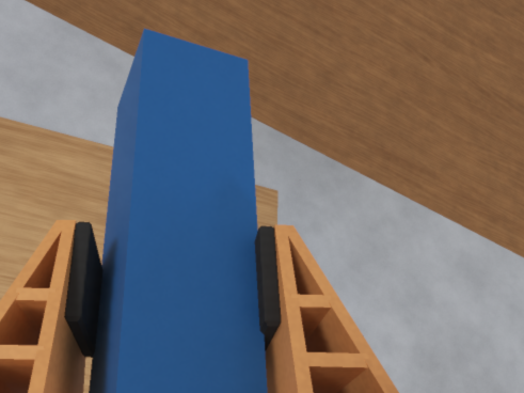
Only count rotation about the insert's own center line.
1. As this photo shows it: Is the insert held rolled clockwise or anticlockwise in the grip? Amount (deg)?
18° clockwise
